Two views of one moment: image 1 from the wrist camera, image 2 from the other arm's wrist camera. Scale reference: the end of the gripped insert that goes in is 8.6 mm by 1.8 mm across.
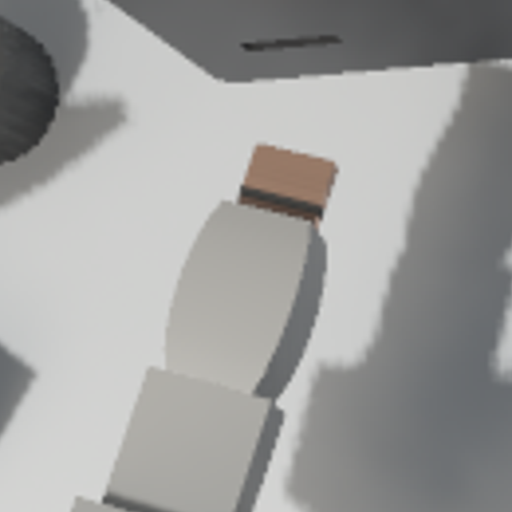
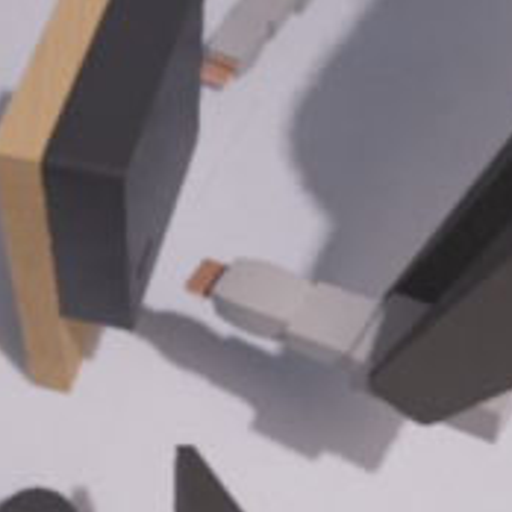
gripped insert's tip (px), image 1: [297, 154]
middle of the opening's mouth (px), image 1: [290, 43]
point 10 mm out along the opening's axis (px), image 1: [291, 144]
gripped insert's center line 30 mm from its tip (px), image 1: [201, 437]
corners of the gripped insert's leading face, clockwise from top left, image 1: [258, 142], [333, 160], [337, 166], [263, 148]
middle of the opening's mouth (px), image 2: [145, 256]
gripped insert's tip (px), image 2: [194, 273]
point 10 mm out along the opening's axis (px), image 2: [192, 266]
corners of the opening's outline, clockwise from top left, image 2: [151, 233], [151, 243], [138, 279], [138, 270]
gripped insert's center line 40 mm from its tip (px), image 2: [374, 341]
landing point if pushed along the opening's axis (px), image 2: [145, 263]
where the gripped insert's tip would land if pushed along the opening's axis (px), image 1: [297, 49]
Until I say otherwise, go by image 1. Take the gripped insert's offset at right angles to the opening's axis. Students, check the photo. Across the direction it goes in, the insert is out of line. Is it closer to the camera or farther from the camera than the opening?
Farther
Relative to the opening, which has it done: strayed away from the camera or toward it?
away
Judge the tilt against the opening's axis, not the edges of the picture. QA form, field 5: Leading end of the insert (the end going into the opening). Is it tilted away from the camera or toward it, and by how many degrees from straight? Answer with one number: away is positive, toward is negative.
4°
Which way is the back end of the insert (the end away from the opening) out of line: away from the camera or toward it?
Toward it
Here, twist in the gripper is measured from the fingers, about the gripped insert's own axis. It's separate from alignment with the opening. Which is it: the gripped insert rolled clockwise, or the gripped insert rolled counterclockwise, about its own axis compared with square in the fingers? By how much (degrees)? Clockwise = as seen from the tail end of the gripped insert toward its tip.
counterclockwise, 17 degrees
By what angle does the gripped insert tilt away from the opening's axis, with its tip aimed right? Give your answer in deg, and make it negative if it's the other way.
19
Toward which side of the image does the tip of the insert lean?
Right
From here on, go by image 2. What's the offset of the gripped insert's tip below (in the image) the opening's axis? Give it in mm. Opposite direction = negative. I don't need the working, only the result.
1.4
